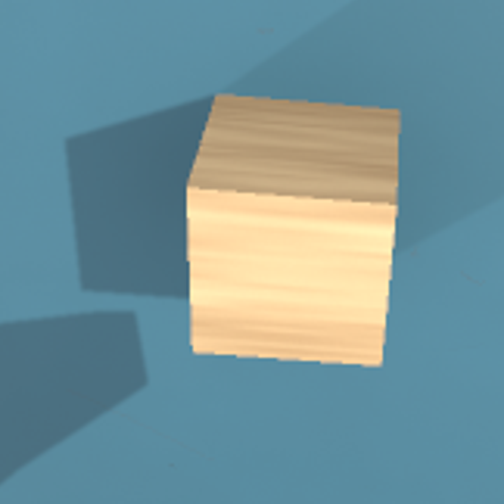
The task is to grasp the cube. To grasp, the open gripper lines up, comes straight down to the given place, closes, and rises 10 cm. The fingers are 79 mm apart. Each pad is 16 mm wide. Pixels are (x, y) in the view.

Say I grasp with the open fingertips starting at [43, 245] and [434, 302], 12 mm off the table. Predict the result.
It's held firmly, and lifts cleanly.
